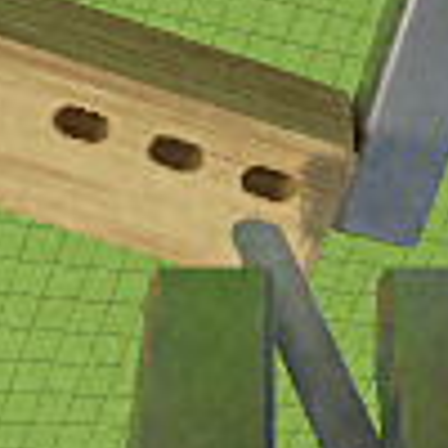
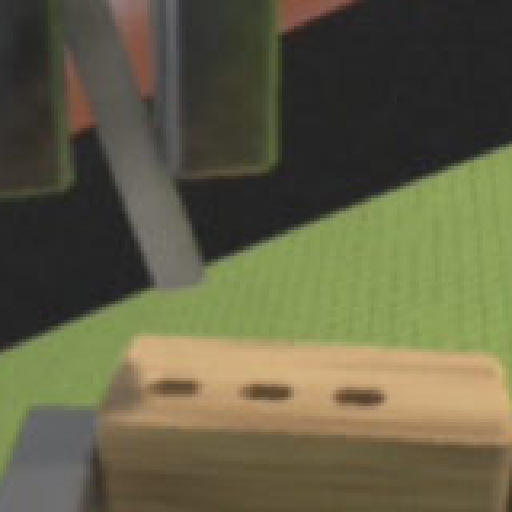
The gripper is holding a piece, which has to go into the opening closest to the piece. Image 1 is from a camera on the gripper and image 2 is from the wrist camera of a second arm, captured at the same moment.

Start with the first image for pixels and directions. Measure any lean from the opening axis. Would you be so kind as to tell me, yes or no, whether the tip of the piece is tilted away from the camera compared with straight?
No
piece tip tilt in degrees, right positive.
-17
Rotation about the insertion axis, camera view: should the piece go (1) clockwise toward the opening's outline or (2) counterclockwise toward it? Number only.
2
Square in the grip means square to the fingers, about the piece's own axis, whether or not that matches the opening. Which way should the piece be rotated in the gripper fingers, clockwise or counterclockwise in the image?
Counterclockwise
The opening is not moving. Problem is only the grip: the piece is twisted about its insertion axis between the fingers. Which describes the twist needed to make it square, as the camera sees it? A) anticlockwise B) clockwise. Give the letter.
A
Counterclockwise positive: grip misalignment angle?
-30°
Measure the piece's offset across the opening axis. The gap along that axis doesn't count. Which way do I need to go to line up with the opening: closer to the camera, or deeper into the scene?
Deeper into the scene.
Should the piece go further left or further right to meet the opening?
right
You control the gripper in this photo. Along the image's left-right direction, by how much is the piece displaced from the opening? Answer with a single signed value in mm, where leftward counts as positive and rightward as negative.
+1.3 mm
